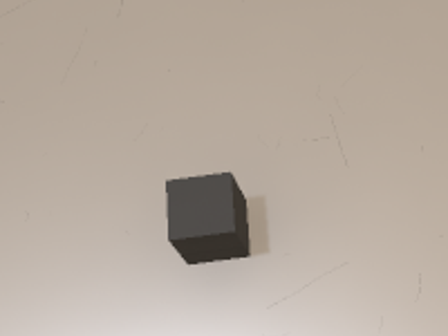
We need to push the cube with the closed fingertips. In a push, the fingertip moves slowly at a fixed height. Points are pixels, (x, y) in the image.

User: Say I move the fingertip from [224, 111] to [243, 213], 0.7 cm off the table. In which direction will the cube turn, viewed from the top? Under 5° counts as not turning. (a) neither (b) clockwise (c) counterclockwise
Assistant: b
